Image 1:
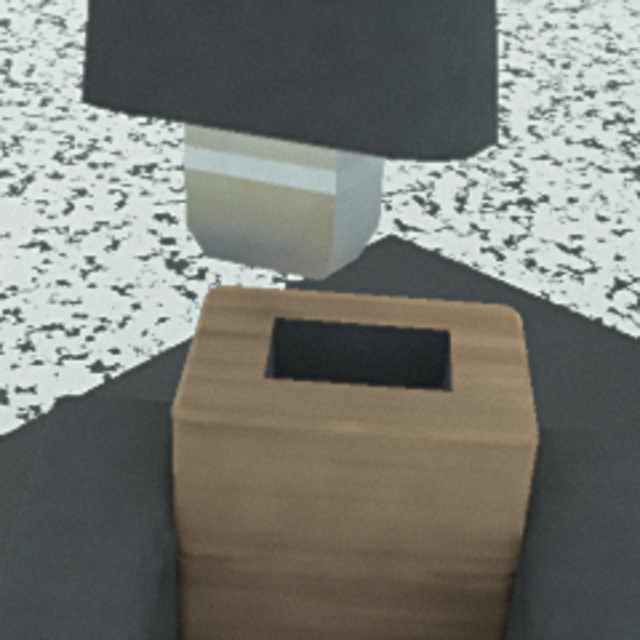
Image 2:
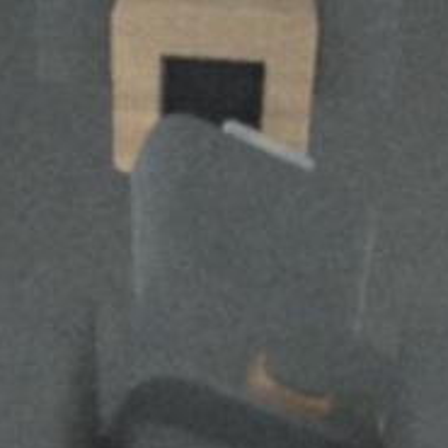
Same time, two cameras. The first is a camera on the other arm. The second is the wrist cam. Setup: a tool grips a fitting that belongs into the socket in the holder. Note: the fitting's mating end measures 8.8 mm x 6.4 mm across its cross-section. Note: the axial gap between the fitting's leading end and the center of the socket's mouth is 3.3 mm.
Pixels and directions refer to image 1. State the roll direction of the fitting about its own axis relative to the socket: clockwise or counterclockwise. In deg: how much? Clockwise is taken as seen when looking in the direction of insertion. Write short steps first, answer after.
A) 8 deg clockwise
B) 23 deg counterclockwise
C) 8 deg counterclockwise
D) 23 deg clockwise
Across its tip, its midline runs from (227, 246) to (339, 268)
Matched to the socket, that would run from (220, 253) to (345, 261)
So it's rolled about 23° clockwise
Answer: D
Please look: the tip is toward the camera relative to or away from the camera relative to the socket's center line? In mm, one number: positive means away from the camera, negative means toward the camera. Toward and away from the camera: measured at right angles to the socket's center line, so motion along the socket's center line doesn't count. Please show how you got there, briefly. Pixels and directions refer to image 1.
Image 1: tip at (283, 257), socket at (360, 353)
Image 2: tip at (256, 159), socket at (211, 97)
Let g be the gap along the axis, d the offset away from image 1's camera, and s the offset to the right in image 1
s ≈ -4.5 mm
In image 1 it looks 4.9 mm out along the axis: 0.9 g + 0.44 d + 0.01 s = 4.9
In image 2 it looks 4.8 mm out along the axis: 0.34 g + 0.93 d + 0.14 s = 4.8
Solving: g = 3.2 mm, d = 4.7 mm
Answer: 4.7
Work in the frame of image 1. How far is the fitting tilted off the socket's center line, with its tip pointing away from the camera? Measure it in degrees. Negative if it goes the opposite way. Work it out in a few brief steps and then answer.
Tip at (283, 257)
10 mm back along its center line: (288, 67)
If it were straight, that would be at (288, 71)
The difference has a component of 5.3 px away from the camera
At about 5.6 px/mm, that's 5.3 / 5.6 = 0.9 mm
Its rear end leans asin(0.9 / 10) = 5° that way, so its tip points toward the camera
Answer: -5
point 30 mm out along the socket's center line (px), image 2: (189, 237)
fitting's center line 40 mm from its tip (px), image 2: (239, 428)
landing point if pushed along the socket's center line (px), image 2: (257, 146)
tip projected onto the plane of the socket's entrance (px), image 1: (281, 313)
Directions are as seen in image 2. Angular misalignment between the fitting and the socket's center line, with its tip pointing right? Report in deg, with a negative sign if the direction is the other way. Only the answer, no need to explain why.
-1
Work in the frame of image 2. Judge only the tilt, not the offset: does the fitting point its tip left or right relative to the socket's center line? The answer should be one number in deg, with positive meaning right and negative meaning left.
-1
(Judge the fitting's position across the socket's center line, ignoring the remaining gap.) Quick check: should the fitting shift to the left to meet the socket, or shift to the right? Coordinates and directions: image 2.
It should shift to the left.
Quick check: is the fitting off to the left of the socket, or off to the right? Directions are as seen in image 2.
It's off to the right.
